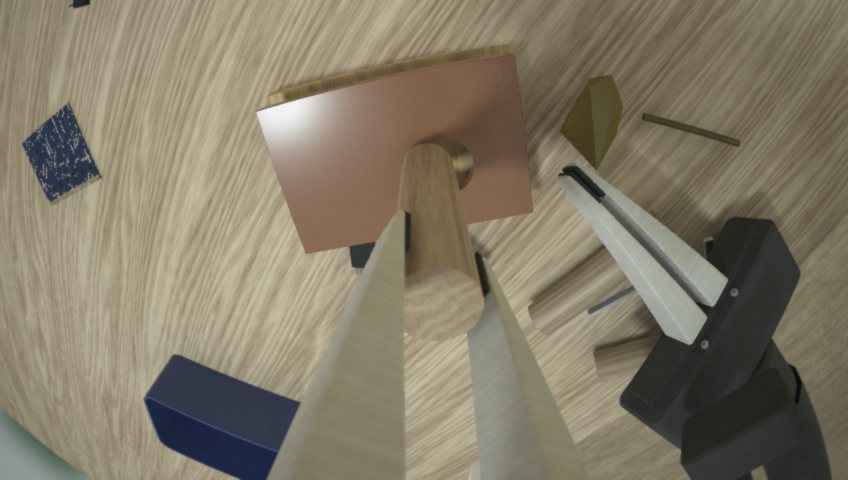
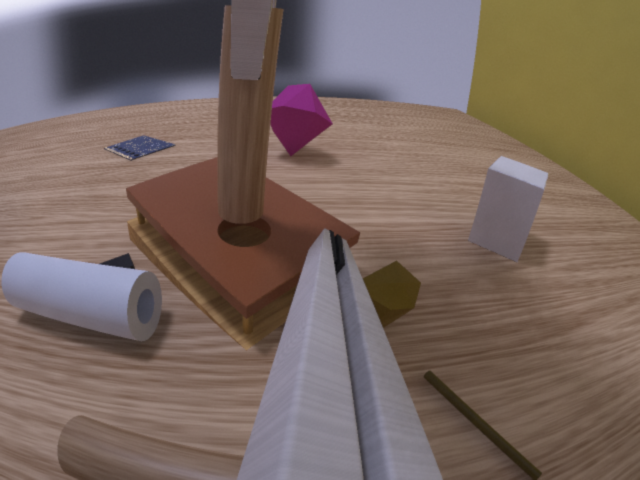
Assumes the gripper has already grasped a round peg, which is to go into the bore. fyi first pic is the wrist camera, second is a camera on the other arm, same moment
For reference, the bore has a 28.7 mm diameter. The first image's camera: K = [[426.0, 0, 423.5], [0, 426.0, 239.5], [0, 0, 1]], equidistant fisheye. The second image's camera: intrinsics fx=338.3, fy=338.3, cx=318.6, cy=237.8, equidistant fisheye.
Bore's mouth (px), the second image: (244, 229)
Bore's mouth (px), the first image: (445, 168)
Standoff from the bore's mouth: 6 mm
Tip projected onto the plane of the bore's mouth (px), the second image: (240, 219)
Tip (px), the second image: (240, 210)
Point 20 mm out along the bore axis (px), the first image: (448, 183)
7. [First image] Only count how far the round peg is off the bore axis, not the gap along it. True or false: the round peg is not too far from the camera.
True
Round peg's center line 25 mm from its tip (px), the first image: (428, 188)
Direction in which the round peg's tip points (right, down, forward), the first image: [-0.02, -0.50, 0.87]
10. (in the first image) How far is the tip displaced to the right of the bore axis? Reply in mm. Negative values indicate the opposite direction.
-9
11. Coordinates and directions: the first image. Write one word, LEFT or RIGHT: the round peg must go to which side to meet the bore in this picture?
RIGHT
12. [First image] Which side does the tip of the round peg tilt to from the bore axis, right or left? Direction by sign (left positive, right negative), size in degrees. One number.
0
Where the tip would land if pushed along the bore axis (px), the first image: (427, 163)
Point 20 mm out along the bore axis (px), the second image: (245, 197)
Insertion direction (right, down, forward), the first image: [-0.02, -0.50, 0.87]
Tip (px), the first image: (427, 168)
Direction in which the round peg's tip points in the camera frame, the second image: [-0.15, 0.79, 0.60]
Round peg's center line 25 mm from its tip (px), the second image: (241, 168)
